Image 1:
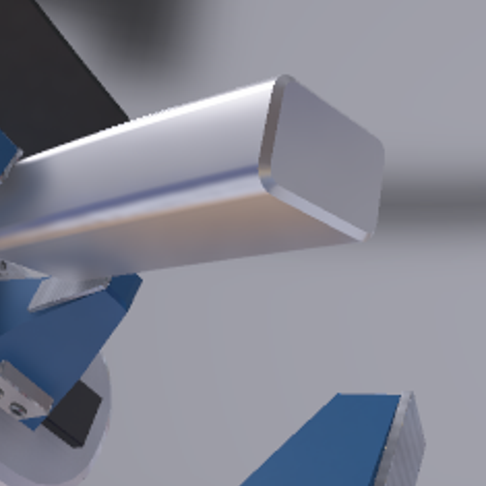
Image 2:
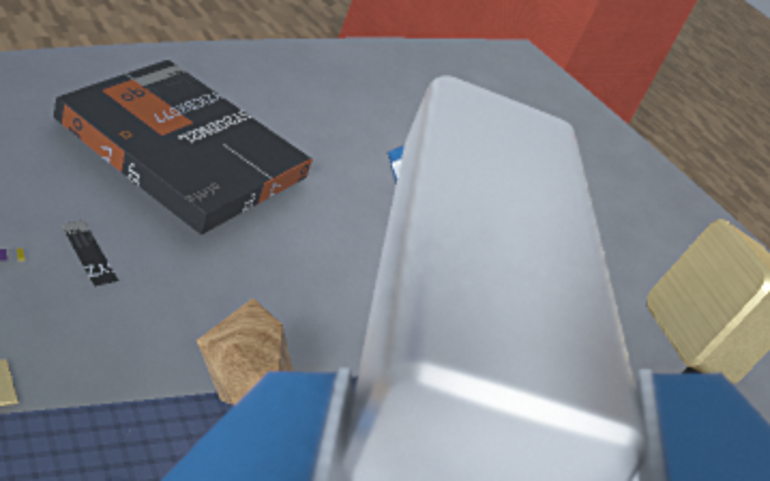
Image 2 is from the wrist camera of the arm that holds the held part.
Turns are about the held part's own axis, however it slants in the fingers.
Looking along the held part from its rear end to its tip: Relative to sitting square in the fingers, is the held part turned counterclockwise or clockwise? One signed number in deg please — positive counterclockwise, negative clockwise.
-23.6

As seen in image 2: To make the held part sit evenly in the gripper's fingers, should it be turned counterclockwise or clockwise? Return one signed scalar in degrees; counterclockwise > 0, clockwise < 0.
23.6
